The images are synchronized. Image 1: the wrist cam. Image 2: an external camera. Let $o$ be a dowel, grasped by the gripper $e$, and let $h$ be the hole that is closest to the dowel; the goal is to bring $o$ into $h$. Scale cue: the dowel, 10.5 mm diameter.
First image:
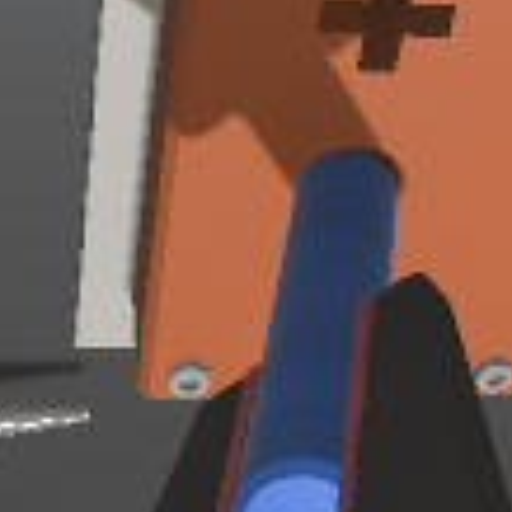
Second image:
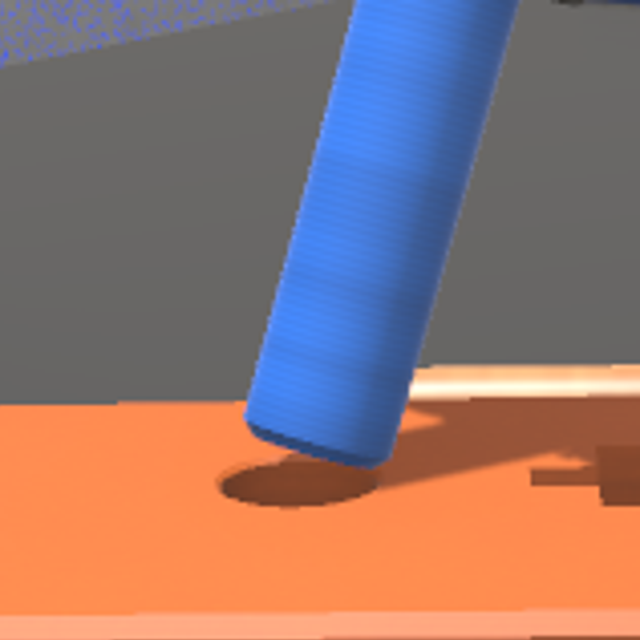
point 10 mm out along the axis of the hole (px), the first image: [365, 256]
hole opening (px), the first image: [351, 188]
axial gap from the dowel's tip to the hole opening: 1.7 mm
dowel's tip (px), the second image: [313, 451]
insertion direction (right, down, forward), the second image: [0.05, 0.88, 0.47]
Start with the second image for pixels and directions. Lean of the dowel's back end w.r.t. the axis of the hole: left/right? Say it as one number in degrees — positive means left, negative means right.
-17
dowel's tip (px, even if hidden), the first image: [346, 192]
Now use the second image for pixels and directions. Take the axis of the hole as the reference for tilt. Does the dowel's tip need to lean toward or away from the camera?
It needs to lean away from the camera.
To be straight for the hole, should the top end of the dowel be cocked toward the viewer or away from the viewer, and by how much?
Toward the viewer, 13°
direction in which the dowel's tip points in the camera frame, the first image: [0.00, -0.38, 0.92]
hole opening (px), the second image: [298, 480]
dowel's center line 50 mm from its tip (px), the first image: [309, 475]
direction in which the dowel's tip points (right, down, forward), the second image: [-0.26, 0.93, 0.27]
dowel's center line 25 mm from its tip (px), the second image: [415, 82]
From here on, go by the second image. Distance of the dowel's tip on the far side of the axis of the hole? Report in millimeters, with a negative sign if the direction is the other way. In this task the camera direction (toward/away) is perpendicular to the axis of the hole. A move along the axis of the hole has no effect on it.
0.8
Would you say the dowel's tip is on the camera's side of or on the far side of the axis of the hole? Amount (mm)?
far side, 0.8 mm
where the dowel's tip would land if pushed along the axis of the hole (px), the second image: [313, 475]
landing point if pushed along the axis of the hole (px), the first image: [344, 181]
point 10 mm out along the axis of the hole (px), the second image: [295, 335]
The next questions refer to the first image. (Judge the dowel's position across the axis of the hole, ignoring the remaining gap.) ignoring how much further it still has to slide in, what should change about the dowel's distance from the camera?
make it farther
